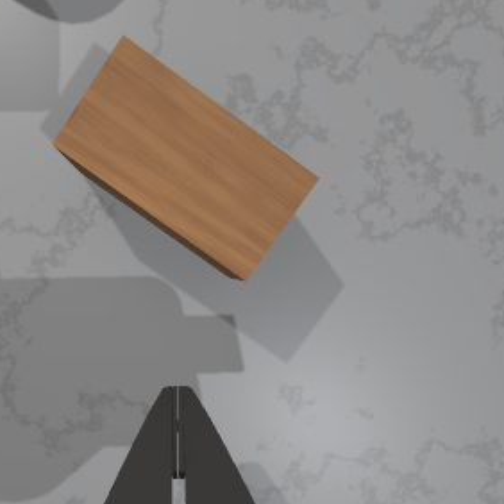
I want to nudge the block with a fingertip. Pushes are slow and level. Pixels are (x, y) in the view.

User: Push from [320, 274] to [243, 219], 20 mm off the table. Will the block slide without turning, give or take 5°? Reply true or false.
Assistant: true
